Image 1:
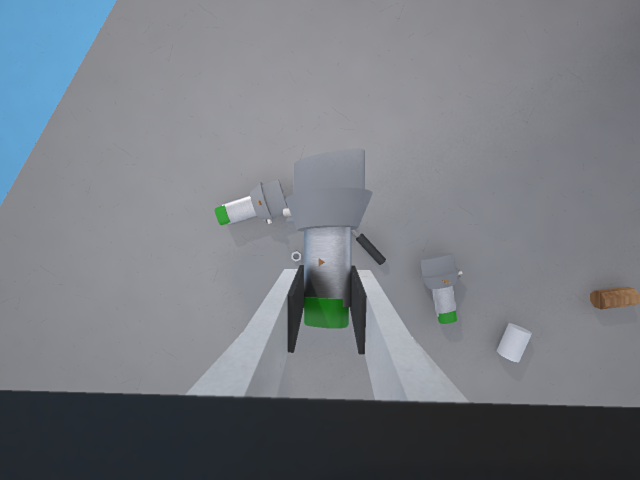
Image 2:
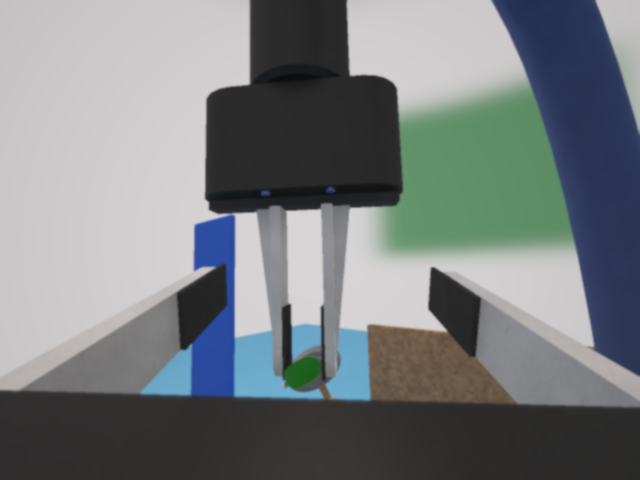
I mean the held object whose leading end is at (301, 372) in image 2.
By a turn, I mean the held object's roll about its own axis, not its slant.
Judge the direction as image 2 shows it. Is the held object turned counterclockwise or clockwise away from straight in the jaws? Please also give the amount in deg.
29 deg counterclockwise
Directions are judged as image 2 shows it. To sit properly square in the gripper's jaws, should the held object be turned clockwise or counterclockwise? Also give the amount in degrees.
29 deg clockwise
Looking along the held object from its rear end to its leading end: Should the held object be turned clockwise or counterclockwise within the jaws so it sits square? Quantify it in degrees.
29 deg counterclockwise
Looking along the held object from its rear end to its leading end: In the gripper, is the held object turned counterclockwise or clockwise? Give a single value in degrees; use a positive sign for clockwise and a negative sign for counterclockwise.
+29
